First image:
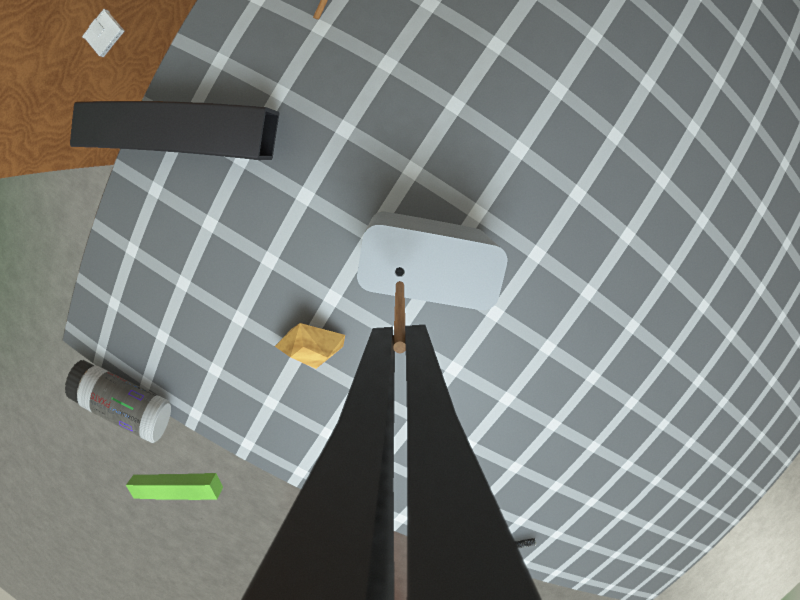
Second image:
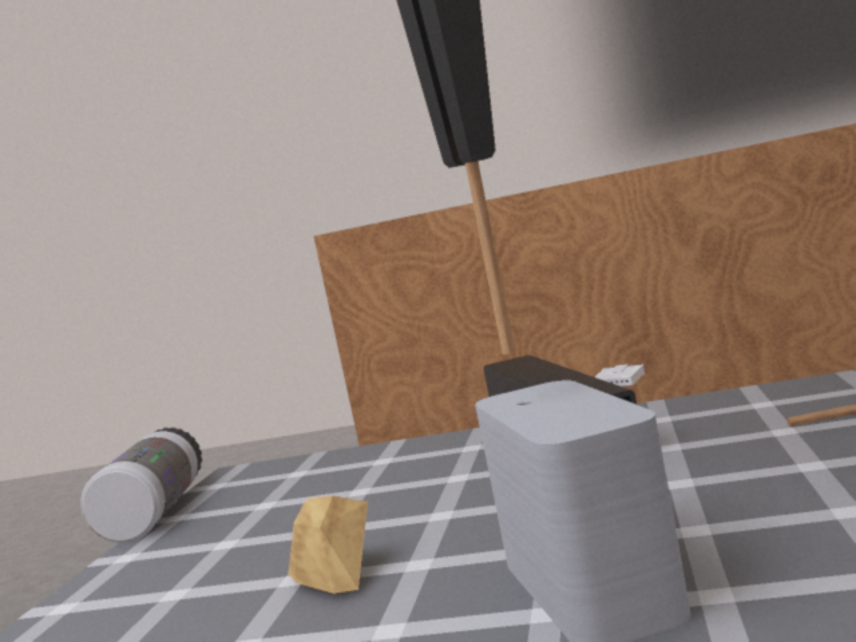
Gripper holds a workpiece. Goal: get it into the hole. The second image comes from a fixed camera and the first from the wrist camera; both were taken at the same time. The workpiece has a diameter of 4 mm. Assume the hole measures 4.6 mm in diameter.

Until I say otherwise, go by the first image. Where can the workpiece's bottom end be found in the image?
x=399, y=285
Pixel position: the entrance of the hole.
x=399, y=271
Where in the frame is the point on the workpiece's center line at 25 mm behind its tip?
x=399, y=302
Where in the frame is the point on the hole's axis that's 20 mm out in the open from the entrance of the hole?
x=399, y=283
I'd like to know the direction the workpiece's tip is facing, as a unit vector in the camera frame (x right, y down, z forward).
[0.00, -0.31, 0.95]
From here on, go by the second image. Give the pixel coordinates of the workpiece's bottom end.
x=508, y=352
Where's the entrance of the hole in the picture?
x=524, y=403
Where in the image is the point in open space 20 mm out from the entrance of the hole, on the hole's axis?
x=512, y=340
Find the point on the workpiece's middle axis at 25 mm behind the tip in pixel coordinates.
x=493, y=273
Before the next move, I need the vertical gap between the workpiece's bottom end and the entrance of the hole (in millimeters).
16.7
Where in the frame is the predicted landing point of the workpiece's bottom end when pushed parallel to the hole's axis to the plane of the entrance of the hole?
x=519, y=404
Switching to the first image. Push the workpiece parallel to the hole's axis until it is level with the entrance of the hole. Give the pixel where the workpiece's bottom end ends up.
x=399, y=276
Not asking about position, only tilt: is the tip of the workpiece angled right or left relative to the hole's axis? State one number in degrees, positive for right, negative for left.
0
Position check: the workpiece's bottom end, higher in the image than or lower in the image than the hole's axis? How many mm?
2.1 mm lower
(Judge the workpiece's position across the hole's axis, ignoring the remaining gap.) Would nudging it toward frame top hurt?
No
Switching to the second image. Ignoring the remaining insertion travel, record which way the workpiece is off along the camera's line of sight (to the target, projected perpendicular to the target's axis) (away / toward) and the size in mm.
Toward, 1.0 mm
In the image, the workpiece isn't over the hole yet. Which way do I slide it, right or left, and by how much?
Right, 1.8 mm
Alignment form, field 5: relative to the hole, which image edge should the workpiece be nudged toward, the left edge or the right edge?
Right edge
